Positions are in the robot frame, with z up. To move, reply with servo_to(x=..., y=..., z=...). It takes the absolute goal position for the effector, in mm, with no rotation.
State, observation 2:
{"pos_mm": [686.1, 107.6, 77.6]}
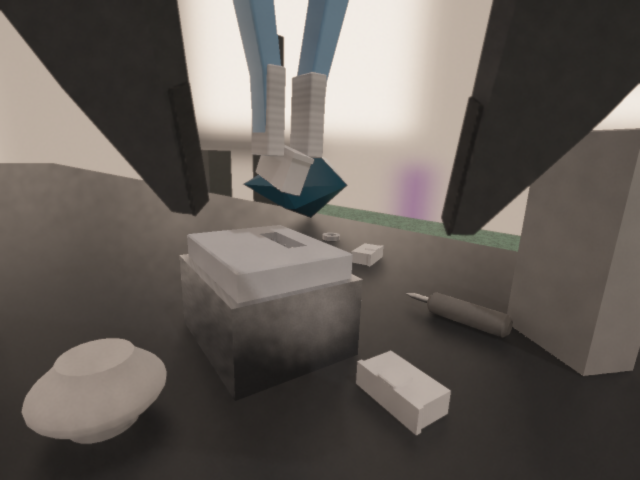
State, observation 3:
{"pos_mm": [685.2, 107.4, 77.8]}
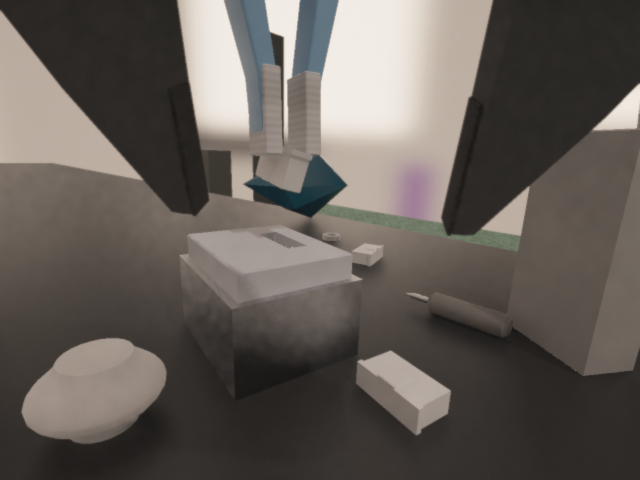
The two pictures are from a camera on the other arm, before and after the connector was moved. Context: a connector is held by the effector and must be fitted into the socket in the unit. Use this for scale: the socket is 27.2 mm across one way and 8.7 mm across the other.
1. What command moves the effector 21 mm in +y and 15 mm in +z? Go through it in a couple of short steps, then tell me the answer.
Now at [685.2, 107.4, 77.8]
Move by [0.0, 21.0, 15.0]
x: 685.2 + 0.0 = 685.2
y: 107.4 + 21.0 = 128.4
z: 77.8 + 15.0 = 92.8
=> servo_to(x=685.2, y=128.4, z=92.8)
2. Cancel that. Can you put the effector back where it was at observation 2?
servo_to(x=686.1, y=107.6, z=77.6)
